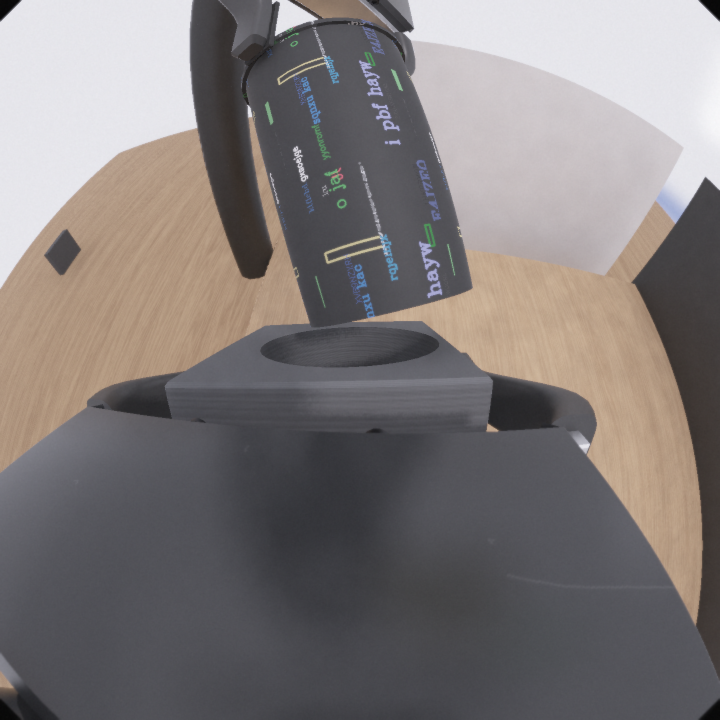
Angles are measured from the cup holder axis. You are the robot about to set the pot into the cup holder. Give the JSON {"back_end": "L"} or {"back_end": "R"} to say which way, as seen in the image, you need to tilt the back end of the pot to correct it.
{"back_end": "R"}
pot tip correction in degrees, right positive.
-13
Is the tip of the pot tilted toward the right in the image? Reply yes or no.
yes
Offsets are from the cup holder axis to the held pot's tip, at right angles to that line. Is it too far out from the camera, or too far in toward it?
Too far in toward the camera, 6.2 mm.
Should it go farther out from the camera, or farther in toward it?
Farther out from the camera, 6.2 mm.
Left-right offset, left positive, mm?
-14.2 mm
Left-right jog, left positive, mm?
14.2 mm
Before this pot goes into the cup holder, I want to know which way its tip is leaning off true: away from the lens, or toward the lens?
Toward the lens
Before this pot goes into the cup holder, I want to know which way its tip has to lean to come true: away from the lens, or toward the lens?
Away from the lens
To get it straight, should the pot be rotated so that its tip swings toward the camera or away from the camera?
Away from the camera
